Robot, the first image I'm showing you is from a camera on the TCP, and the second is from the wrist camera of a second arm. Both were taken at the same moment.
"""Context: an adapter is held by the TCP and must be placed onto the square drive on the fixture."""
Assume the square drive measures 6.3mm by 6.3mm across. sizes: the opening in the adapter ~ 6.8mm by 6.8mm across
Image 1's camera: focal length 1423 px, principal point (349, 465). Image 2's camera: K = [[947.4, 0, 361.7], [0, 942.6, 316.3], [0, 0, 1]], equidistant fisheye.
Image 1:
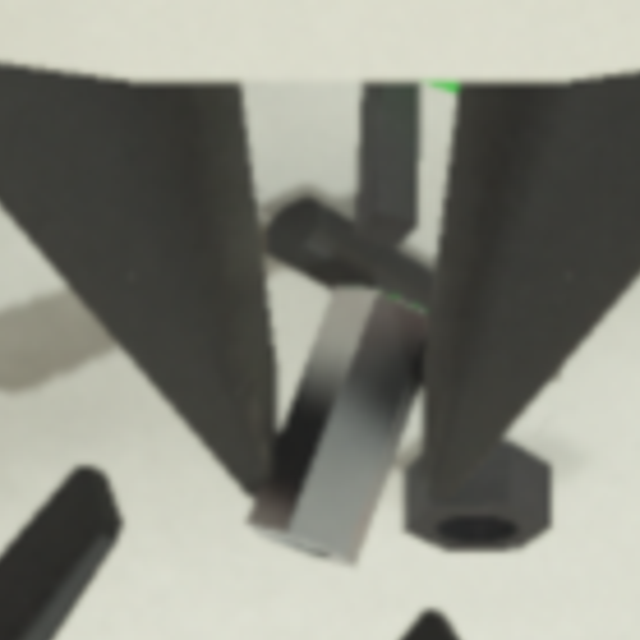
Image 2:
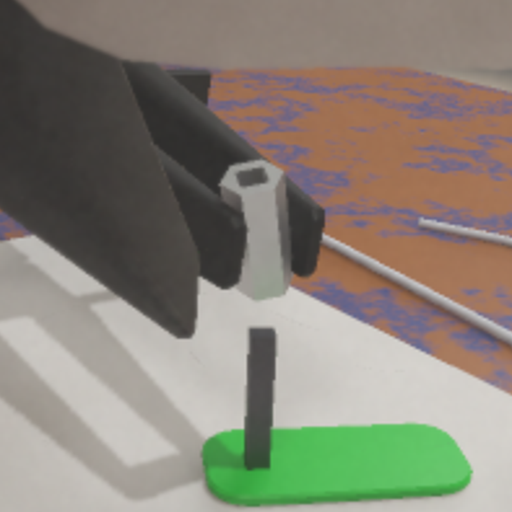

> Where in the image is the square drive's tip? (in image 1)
(385, 230)

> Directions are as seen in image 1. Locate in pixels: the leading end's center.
(387, 310)

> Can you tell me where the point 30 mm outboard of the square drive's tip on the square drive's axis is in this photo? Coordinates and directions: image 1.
(377, 446)

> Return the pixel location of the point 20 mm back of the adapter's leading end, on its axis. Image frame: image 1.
(332, 461)

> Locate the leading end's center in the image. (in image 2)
(264, 283)

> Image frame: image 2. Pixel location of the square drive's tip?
(262, 332)

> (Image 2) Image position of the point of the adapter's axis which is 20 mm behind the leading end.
(256, 216)

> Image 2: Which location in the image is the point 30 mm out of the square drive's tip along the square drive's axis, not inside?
(269, 215)

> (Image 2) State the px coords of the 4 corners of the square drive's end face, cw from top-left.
(248, 327), (273, 326), (277, 337), (251, 337)

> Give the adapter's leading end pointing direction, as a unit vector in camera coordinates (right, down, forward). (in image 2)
[0.02, 0.74, 0.68]

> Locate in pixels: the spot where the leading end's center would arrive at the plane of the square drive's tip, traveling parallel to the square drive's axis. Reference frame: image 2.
(261, 329)

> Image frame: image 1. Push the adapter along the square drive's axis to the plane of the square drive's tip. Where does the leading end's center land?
(390, 224)

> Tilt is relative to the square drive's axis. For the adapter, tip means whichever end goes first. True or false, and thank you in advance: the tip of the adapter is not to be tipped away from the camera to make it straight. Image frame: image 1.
False
